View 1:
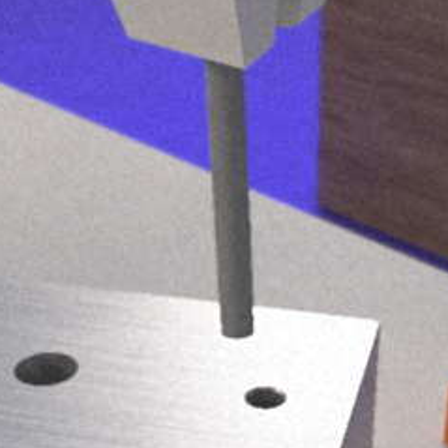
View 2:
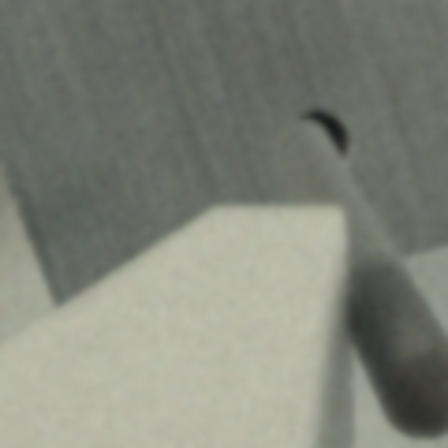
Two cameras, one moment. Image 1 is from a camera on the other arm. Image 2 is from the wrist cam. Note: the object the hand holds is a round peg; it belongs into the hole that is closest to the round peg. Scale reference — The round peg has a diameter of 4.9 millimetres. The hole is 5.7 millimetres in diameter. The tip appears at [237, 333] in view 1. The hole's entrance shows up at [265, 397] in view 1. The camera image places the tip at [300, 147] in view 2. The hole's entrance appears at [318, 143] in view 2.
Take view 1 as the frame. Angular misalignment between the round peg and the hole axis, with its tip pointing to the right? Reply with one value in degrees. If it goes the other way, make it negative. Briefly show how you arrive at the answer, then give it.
Tip at [237, 333]
30 mm back along its center line: [226, 113]
If it were straight, that would be at [231, 123]
The difference has a component of 4.9 px to the left
At about 7.96 px/mm, that's 4.9 / 7.96 = 0.6 mm
Its tail end leans asin(0.6 / 30) = 1° that way, so its tip points to the right
Answer: 1
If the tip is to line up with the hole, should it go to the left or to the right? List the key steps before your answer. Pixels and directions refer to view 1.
Tip at [237, 333], hole at [265, 397]
Gap along the axis ≈ 10.7 mm
Pushed straight in, it lands at [239, 396]
Its miss has a component of 26.0 px to the left
Scale that way ≈ 6.78 px/mm
Offset = 26.0 / 6.78 = 3.8 mm
Answer: right
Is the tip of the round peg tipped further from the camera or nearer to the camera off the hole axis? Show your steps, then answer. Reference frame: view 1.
If it were straight, the round peg would be seen about 60° from end-on
It's seen about 68° from end-on
Its tail end leans 68 - 60 = 8° further from the camera, so its tip points nearer to the camera
Answer: nearer
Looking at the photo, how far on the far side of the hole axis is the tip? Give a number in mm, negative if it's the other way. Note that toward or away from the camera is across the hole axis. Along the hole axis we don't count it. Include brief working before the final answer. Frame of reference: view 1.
View 1: tip at [237, 333], hole at [265, 397]
View 2: tip at [300, 147], hole at [318, 143]
Let g be the gap along the axis, d the offset away from view 1's camera, and s the offset to the right in view 1
s ≈ -3.8 mm
In view 1 it looks 9.1 mm out along the axis: 0.83 g + 0.55 d + 0.01 s = 9.1
In view 2 it looks -1.4 mm across the axis (right is positive): 0.89 d + 0.46 s = -1.4
Solving: g = 10.8 mm, d = 0.4 mm
Answer: 0.4
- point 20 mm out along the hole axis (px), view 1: [264, 274]
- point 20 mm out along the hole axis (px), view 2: [324, 229]
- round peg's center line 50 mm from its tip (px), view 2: [417, 375]
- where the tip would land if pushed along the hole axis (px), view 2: [298, 107]
